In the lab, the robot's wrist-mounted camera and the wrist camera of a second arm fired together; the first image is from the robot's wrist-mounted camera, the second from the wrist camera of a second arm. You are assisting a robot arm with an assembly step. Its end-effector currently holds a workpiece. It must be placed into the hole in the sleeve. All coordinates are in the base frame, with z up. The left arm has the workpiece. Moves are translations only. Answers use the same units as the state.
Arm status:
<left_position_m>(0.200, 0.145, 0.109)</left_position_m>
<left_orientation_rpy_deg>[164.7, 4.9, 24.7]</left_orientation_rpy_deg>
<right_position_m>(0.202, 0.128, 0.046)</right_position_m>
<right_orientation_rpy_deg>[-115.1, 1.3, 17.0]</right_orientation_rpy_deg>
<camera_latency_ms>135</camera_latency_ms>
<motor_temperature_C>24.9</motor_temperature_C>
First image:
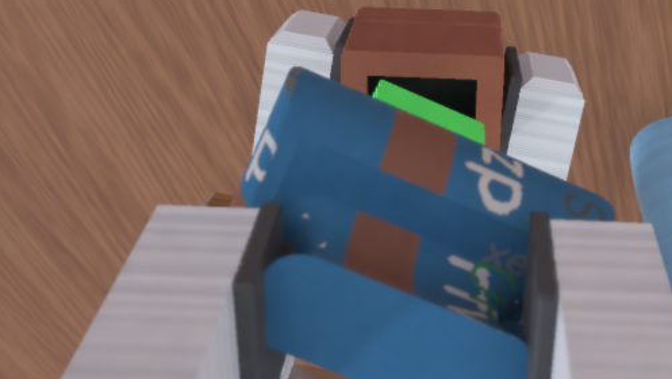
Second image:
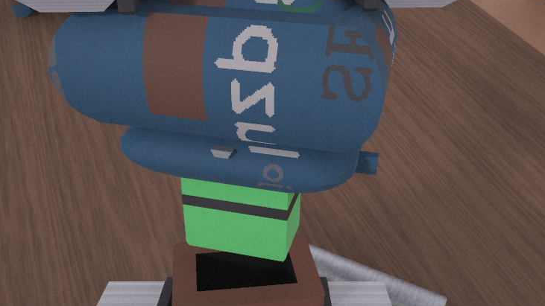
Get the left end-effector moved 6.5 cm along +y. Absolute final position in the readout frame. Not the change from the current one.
(0.200, 0.210, 0.109)

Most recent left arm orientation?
[164.7, 4.9, 24.7]
